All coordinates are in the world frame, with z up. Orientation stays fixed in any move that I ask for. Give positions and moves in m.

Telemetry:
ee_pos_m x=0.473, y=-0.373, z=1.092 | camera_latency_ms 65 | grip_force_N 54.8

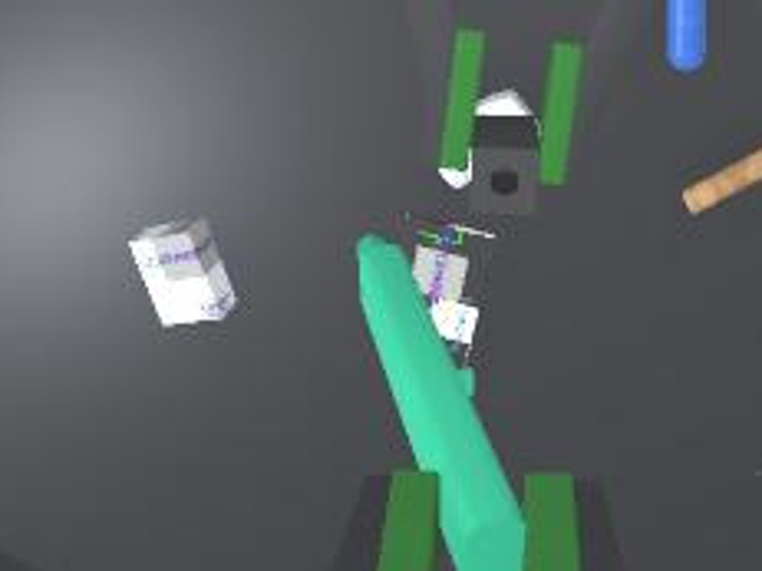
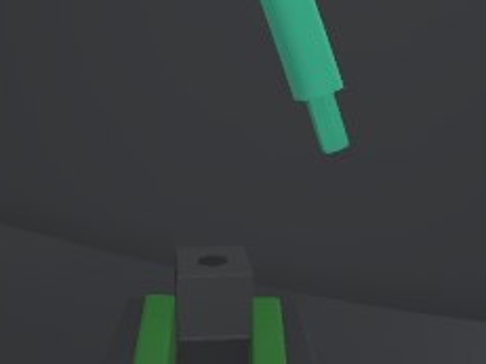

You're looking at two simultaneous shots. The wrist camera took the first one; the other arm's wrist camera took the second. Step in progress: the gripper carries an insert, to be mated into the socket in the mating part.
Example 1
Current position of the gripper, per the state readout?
x=0.473, y=-0.373, z=1.092
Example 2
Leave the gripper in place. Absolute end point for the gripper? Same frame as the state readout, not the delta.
x=0.473, y=-0.373, z=1.092
